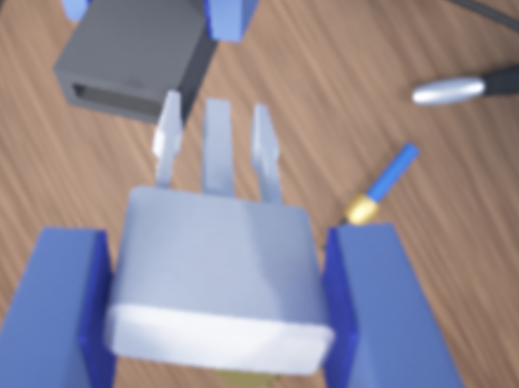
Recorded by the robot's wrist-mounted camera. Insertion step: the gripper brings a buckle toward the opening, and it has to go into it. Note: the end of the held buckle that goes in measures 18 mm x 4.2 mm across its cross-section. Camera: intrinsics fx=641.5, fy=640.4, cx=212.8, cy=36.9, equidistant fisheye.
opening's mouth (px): [117, 100]
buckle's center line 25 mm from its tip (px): [217, 194]
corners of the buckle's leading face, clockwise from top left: [169, 90], [266, 105], [261, 127], [165, 113]
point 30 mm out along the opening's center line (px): [54, 233]
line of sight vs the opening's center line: 61°
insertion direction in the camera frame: [0.30, -0.74, 0.61]
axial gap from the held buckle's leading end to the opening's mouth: 6 mm
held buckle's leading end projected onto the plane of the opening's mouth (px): [226, 82]
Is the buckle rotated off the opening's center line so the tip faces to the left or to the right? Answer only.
left
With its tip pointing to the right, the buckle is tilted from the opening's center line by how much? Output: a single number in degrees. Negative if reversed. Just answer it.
-6
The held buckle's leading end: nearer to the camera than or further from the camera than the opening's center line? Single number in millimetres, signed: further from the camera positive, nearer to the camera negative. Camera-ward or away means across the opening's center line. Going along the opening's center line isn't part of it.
-21
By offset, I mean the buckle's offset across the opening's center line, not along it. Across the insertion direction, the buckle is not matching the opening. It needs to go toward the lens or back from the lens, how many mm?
Back from the lens, 21 mm.
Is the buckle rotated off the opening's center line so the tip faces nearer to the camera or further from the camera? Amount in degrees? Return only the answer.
34° further
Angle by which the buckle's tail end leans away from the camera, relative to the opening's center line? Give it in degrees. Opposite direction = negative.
-34
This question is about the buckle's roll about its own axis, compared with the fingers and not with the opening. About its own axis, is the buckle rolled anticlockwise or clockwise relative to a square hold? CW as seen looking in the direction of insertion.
clockwise
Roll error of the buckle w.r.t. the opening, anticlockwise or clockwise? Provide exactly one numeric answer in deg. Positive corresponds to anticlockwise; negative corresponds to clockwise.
-10
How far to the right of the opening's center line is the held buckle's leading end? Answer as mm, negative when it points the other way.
17
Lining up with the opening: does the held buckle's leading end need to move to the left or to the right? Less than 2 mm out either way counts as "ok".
left
